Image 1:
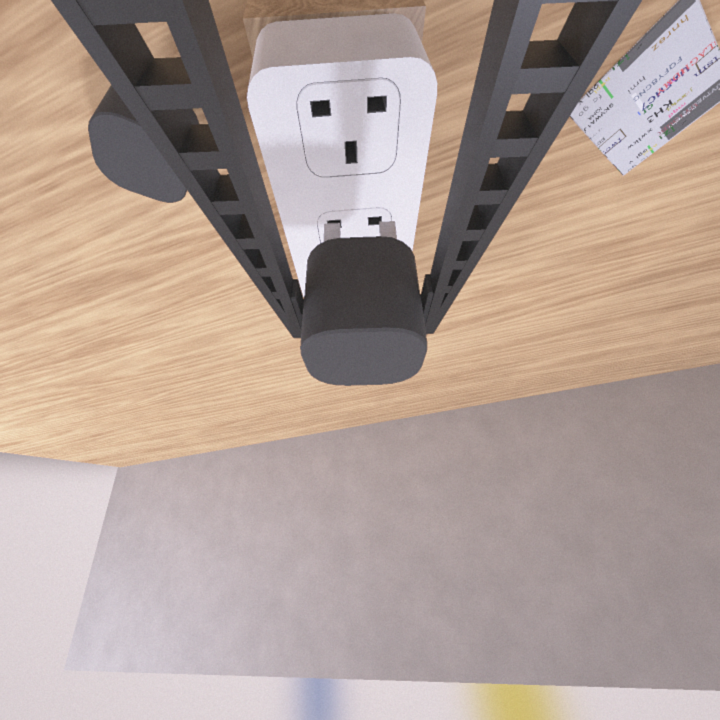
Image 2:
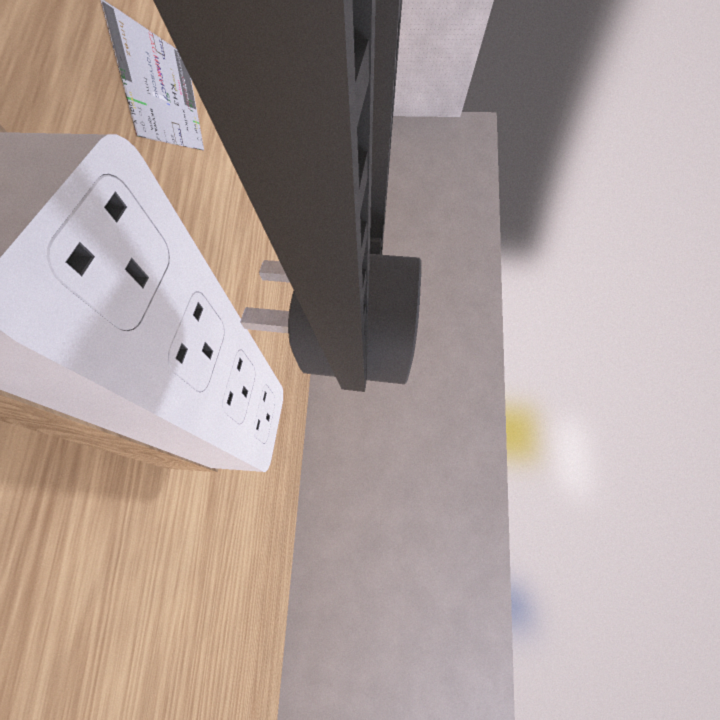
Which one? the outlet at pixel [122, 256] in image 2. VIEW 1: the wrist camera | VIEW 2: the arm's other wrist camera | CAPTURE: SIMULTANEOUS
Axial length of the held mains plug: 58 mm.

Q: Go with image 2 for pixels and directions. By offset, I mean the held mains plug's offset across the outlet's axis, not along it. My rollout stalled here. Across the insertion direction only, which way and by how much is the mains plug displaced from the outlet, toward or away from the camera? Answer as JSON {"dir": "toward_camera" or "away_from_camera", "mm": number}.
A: {"dir": "away_from_camera", "mm": 19.2}
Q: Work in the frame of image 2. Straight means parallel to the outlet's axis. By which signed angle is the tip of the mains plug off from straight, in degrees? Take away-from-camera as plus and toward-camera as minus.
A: +3°
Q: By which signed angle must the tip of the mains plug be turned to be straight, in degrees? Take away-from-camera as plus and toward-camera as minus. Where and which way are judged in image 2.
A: -3°
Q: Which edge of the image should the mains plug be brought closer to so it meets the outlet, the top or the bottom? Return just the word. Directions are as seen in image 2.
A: top
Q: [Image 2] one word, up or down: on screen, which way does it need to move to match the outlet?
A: up
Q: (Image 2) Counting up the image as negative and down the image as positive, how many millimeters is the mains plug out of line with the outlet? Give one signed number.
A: +15.8 mm
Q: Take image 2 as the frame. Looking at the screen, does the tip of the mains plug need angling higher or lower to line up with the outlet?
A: Lower
